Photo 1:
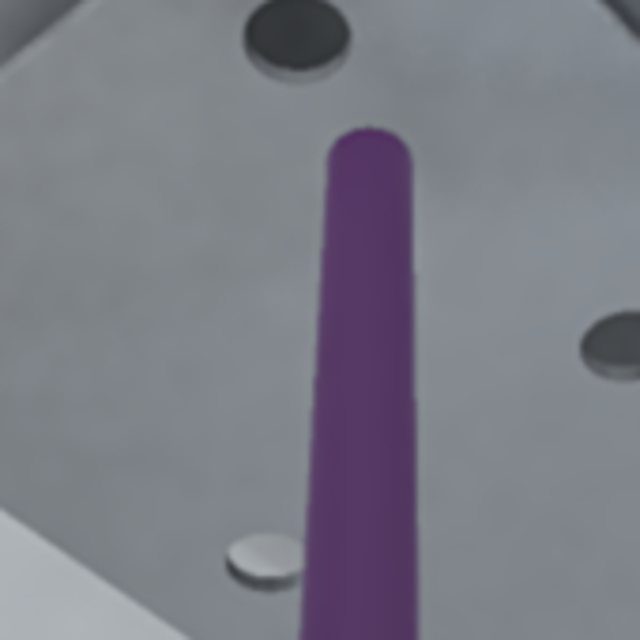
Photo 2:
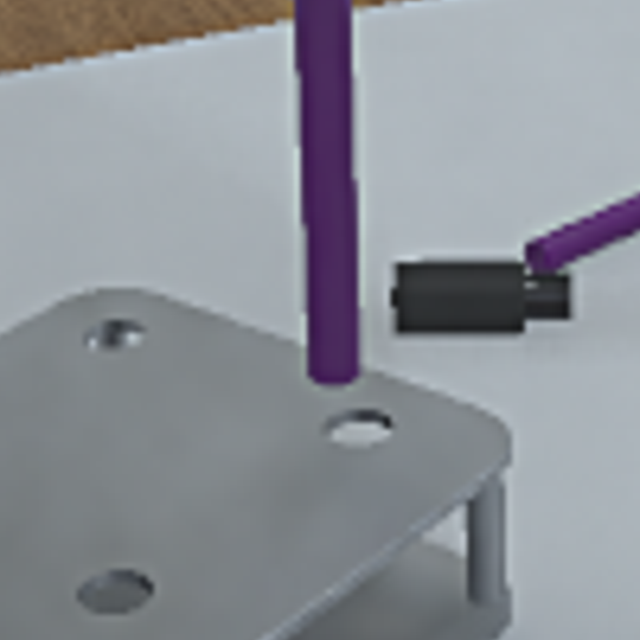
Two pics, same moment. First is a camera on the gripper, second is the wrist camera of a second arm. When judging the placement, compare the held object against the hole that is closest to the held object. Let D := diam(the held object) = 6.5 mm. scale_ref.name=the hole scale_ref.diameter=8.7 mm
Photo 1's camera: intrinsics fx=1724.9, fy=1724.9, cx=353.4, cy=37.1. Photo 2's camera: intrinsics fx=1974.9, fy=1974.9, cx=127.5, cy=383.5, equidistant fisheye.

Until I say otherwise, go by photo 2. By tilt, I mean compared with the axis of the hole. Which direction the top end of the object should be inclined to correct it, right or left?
It should be inclined to the left.
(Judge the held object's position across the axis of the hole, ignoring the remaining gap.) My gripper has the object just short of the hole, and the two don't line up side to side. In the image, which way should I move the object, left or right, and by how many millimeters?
Right, 2.6 mm
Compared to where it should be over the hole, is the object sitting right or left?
left
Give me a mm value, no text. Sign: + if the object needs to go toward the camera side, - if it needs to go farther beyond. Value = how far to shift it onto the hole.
-6.0
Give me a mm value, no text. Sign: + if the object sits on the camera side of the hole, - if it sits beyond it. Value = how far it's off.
6.0
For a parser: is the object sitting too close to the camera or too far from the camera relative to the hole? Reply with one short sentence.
It is too close to the camera.
